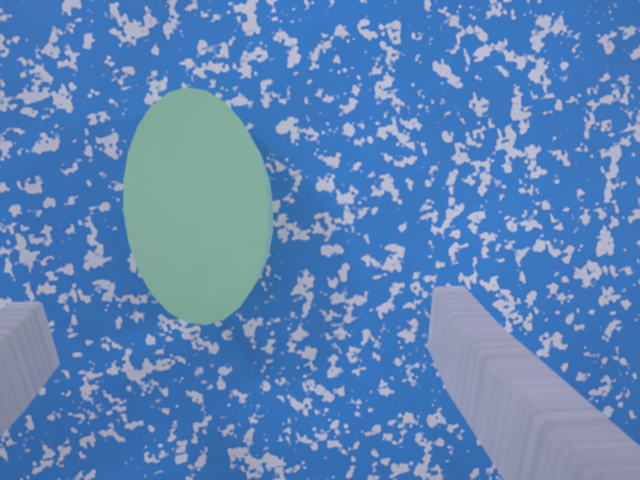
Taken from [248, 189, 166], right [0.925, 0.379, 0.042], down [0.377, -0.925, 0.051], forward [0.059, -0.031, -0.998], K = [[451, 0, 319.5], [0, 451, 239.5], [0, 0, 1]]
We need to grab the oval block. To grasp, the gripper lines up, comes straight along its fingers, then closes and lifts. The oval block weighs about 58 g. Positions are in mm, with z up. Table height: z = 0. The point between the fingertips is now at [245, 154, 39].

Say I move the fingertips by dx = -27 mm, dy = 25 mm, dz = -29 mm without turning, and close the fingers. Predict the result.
It's held firmly, and lifts cleanly.

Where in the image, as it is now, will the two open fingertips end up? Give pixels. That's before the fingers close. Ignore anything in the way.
[48, 215] and [361, 206]

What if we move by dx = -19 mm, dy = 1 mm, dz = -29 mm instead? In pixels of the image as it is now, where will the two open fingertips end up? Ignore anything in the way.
[44, 288] and [357, 276]
